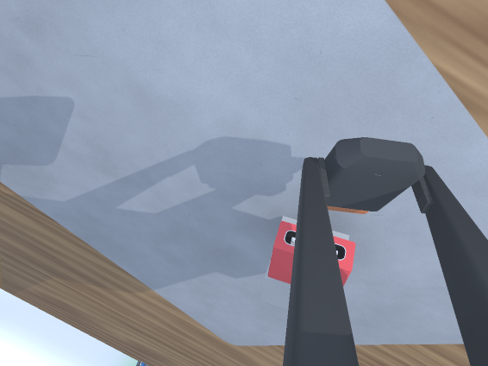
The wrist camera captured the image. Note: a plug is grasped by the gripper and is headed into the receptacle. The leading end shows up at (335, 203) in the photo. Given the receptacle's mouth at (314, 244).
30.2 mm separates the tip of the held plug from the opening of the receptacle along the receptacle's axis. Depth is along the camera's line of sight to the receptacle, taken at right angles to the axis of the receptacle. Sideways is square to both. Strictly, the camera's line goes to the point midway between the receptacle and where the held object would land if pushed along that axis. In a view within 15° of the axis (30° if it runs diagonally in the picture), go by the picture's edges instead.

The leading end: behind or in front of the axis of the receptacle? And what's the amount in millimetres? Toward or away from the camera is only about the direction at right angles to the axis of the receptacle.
Behind, 2.9 mm
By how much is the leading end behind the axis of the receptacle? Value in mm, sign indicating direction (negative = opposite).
2.9
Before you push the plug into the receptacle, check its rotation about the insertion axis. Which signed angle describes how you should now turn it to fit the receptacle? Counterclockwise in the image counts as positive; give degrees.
-16°
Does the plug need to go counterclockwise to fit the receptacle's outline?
No
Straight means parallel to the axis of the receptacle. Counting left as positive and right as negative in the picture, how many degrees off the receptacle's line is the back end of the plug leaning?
-12°
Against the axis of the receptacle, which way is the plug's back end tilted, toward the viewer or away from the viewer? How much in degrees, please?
Toward, 11°
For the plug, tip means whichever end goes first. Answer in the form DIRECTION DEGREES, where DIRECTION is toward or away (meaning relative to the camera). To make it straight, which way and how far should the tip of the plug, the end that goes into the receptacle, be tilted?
toward 11
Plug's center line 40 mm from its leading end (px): (379, 159)
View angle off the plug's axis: 30°
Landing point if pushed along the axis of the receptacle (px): (321, 241)
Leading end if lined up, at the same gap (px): (327, 206)
